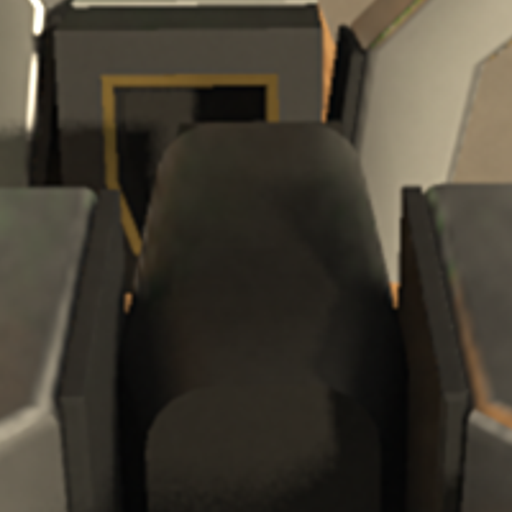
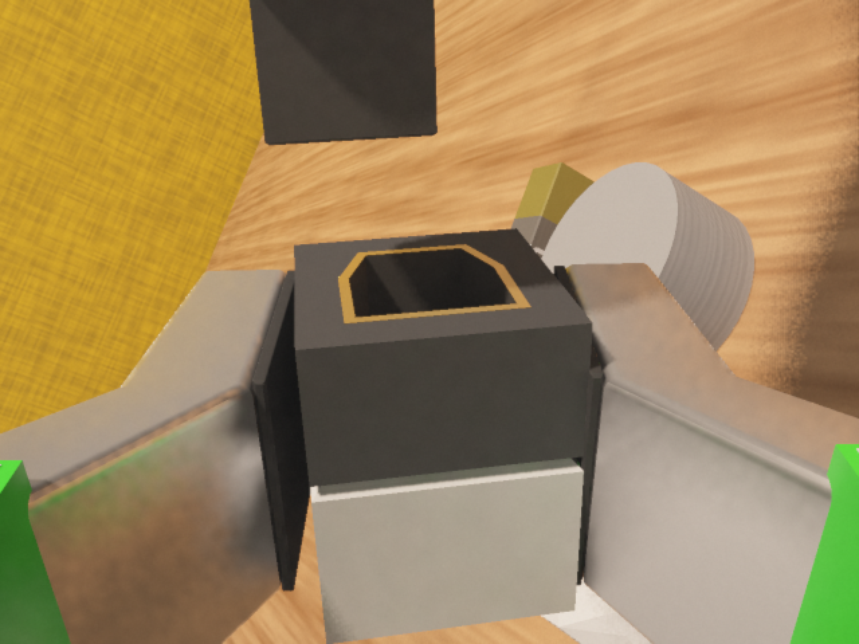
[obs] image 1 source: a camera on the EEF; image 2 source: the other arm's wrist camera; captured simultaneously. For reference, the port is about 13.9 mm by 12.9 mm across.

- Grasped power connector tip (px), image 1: (260, 205)
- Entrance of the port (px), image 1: (192, 165)
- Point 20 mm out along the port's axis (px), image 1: (181, 240)
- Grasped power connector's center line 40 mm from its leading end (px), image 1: (263, 430)
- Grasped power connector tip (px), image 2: (346, 123)
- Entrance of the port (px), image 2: (424, 279)
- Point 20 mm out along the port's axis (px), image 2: (416, 33)
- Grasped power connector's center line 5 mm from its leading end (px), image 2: (342, 56)
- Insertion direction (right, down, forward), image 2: [0.03, 0.91, 0.42]
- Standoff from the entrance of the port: 14 mm
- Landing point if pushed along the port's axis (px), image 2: (358, 287)
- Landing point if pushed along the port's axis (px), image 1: (260, 157)
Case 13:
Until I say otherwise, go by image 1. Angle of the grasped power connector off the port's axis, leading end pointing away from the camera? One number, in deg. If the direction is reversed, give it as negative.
0.0
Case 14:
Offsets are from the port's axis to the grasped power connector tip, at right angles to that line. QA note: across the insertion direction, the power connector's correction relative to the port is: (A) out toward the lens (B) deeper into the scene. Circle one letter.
B
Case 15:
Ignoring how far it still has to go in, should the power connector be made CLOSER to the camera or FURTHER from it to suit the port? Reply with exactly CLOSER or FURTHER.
FURTHER
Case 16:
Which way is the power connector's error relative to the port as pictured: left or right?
Right
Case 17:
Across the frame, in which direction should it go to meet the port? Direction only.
left
